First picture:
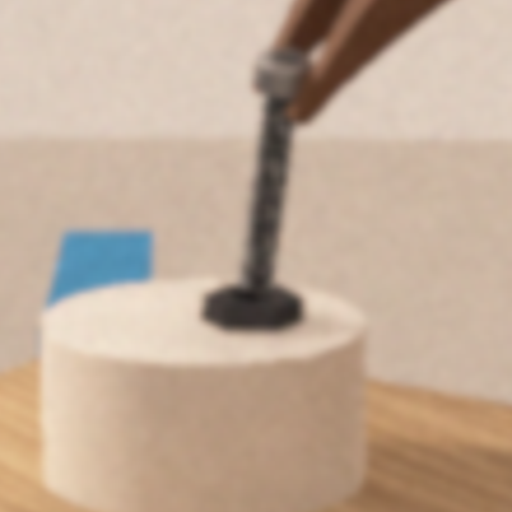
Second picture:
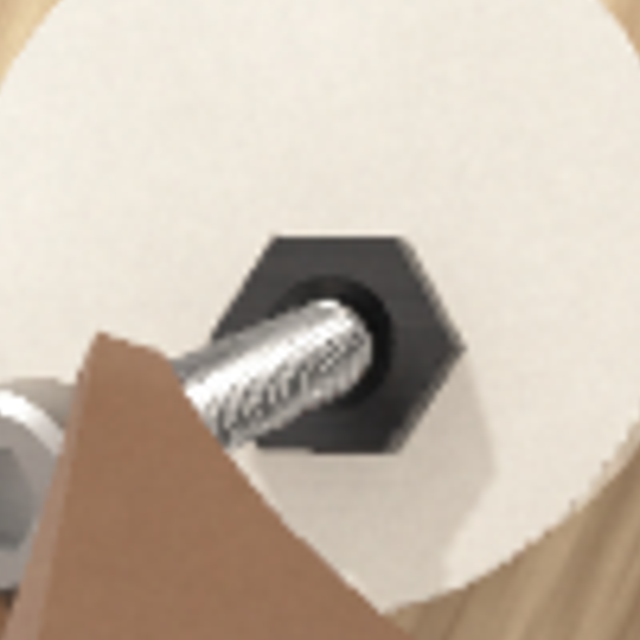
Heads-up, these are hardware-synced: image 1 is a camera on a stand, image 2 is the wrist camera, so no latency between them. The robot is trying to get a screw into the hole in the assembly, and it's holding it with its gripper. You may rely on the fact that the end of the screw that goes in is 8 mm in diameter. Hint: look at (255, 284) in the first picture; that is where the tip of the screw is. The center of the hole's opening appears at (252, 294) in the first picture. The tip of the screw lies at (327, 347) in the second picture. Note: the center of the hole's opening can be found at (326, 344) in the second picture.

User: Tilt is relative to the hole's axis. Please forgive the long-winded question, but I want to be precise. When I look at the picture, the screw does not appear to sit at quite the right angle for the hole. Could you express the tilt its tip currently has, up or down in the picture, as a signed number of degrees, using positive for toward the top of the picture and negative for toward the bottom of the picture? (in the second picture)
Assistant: +11°
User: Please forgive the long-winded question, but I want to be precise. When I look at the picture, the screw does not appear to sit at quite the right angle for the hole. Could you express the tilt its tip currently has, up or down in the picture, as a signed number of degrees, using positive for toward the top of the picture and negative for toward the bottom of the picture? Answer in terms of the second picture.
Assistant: +11°
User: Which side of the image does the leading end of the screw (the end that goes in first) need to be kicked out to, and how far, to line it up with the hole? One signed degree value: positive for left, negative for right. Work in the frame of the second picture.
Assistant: 8°
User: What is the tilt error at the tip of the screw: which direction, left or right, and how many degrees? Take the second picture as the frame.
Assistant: Right, 8°
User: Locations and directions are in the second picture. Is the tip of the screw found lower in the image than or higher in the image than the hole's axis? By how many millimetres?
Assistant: 0 mm
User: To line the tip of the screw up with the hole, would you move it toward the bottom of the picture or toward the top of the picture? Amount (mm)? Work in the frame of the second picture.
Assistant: 0 mm
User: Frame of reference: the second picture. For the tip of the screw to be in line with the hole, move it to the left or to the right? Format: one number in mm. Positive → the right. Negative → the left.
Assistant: -1
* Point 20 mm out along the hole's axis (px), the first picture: (253, 202)
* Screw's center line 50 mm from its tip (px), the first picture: (284, 66)
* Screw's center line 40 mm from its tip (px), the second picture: (90, 455)
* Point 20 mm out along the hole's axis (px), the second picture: (259, 336)
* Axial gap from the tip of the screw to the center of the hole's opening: 2 mm
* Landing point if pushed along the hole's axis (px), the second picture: (333, 347)
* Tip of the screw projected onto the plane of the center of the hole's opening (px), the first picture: (255, 293)
